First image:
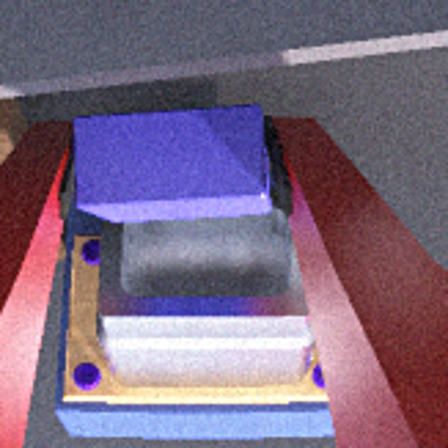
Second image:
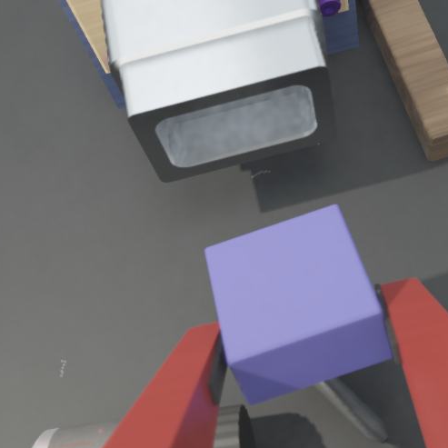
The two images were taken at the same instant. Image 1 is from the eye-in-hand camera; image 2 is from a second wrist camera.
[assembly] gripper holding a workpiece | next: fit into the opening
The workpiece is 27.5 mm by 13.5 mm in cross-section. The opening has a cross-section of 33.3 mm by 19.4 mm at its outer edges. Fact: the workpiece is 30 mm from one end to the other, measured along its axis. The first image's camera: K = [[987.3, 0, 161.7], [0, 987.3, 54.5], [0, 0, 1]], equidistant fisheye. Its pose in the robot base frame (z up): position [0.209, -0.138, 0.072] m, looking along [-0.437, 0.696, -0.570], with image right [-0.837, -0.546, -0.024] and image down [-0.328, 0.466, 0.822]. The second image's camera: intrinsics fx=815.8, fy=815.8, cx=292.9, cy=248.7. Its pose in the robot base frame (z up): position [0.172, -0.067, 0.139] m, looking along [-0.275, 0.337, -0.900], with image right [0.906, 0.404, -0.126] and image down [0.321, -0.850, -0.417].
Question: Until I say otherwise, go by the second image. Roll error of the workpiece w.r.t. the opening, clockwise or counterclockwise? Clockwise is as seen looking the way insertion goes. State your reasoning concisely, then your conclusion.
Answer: Across its leading end, its midline runs from (215, 270) to (342, 227)
Matched to the opening, that would run from (215, 268) to (342, 229)
So it's rolled about 2° counterclockwise
Final answer: Counterclockwise

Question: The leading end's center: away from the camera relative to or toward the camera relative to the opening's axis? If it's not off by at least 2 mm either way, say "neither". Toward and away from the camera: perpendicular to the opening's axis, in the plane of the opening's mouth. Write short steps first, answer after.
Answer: The second image: leading end at (279, 248), opening at (238, 128)
The first image: leading end at (188, 179), opening at (206, 251)
Let g be the gap along the axis, d the offset away from the second image's camera, and s the offset to the right in the second image
s ≈ 2.5 mm
In the second image it looks 24.8 mm out along the axis: 0.82 g + 0.57 d = 24.8
In the first image it looks 12.6 mm out along the axis: 0.4 g + 0.91 d + 0.09 s = 12.6
Solving: g = 29.9 mm, d = 0.4 mm
Final answer: neither

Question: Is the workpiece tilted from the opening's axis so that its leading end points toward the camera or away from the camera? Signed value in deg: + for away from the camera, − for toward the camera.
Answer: 21

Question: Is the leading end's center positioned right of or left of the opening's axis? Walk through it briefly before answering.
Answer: Leading end at (279, 248), opening at (238, 128)
Gap along the axis ≈ 29.9 mm
Pushed straight in, it lands at (250, 127)
Its miss has a component of 11.4 px right
Scale that way ≈ 4.66 px/mm
Offset = 11.4 / 4.66 = 2.4 mm
Final answer: Right
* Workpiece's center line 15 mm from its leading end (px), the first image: (178, 168)
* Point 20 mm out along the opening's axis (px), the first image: (203, 207)
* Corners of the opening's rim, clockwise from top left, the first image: (124, 208), (288, 206), (292, 296), (120, 297)
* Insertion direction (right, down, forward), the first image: [0.06, 0.57, 0.82]
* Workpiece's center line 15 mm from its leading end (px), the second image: (295, 301)
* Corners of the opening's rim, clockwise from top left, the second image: (151, 122), (309, 81), (318, 133), (175, 170)
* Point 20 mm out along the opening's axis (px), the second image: (257, 207)
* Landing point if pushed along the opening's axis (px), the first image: (193, 248)

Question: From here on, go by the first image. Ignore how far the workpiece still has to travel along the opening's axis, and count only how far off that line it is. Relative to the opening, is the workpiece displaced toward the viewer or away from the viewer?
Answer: Away from the viewer

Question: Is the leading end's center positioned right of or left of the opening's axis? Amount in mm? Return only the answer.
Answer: 2.4 mm left

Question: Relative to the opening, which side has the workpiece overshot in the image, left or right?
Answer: Left
